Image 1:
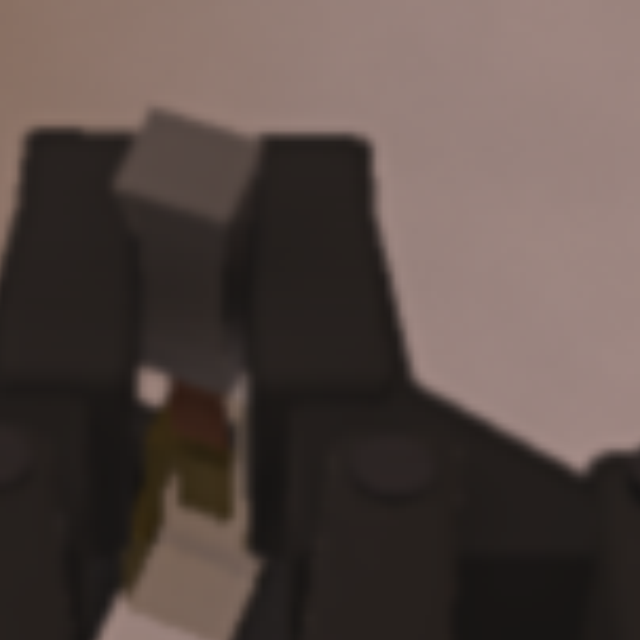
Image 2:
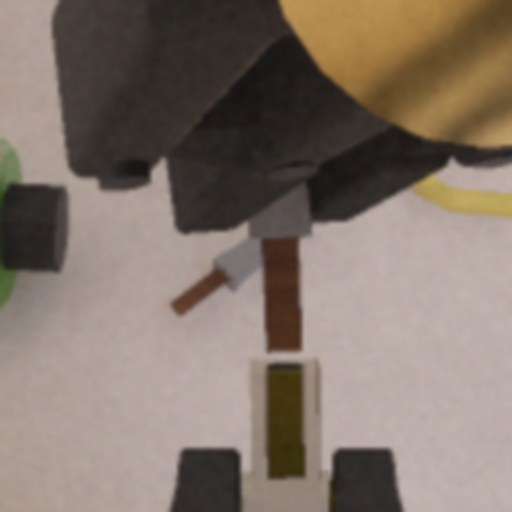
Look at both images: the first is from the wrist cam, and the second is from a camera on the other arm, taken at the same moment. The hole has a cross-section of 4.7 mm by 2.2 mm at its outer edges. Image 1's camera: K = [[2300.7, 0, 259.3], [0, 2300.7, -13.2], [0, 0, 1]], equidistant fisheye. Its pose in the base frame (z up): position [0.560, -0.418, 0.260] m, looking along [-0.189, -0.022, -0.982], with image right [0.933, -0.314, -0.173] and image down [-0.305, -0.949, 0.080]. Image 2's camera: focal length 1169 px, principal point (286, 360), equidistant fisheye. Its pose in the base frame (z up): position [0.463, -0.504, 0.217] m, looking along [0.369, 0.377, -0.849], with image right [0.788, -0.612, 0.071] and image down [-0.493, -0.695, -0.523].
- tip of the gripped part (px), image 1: (202, 430)
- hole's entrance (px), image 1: (211, 427)
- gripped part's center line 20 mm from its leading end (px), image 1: (196, 304)
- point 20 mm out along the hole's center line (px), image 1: (215, 298)
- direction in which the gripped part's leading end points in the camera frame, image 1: [0.00, 0.58, 0.81]
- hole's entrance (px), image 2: (284, 365)
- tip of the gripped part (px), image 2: (284, 350)
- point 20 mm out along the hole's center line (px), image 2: (282, 199)
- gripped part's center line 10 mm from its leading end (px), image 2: (281, 267)
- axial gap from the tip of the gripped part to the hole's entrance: 2.3 mm
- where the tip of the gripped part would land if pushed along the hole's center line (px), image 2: (284, 368)
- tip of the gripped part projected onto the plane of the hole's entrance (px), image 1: (202, 443)

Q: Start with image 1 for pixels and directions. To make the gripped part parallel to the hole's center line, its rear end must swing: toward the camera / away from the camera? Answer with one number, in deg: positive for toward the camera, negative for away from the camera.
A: -1

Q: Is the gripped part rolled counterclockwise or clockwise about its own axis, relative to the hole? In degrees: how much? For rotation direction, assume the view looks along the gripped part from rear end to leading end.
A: Unclear from this view: somewhere between 15° clockwise and 13° counterclockwise. I'd look again from closer, or from another side.

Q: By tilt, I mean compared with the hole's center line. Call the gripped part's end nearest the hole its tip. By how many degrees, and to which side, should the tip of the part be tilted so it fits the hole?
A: 2° to the left

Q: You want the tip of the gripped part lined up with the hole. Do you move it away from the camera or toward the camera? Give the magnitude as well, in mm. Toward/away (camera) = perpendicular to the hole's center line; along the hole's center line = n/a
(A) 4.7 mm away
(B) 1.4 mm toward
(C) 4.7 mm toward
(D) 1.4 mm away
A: D

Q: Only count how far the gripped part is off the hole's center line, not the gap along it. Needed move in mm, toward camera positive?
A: -1.4 mm

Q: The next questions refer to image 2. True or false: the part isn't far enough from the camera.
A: True

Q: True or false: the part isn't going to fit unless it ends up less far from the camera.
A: False
